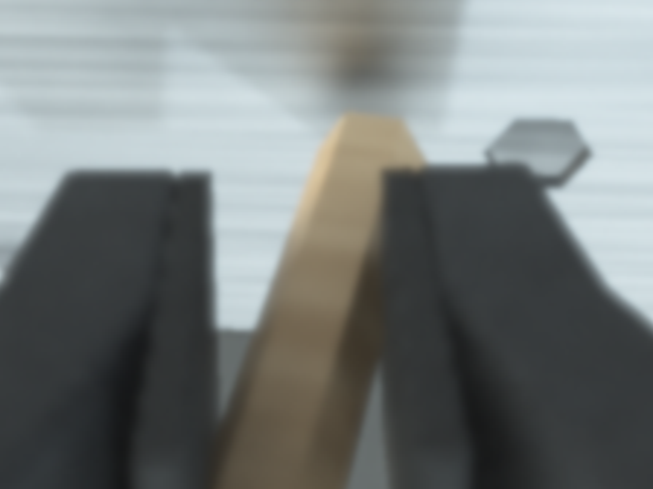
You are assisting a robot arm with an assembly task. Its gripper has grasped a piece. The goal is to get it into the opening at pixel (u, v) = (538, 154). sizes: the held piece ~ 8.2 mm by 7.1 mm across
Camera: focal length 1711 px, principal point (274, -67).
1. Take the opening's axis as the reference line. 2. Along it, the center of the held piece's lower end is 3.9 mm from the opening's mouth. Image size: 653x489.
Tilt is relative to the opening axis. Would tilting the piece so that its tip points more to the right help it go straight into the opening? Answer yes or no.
no
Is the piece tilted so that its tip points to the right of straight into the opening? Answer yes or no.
yes
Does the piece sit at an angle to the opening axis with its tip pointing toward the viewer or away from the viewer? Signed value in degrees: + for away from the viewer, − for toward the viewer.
10
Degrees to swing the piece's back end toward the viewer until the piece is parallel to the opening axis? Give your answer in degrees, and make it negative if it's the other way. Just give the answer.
-10
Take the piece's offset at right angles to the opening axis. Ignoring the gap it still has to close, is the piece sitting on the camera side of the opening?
Yes
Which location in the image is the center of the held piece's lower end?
(373, 155)
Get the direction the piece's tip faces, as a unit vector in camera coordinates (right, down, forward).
[0.22, -0.46, 0.86]
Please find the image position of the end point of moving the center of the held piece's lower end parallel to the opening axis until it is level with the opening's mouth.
(372, 119)
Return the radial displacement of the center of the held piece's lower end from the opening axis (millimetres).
13.1 mm
